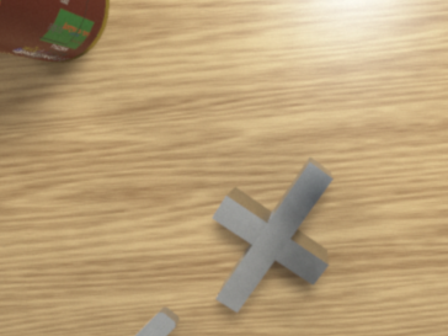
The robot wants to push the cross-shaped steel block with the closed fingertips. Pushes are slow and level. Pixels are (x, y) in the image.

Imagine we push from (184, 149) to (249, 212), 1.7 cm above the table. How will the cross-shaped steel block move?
It slides along with almost no turn.
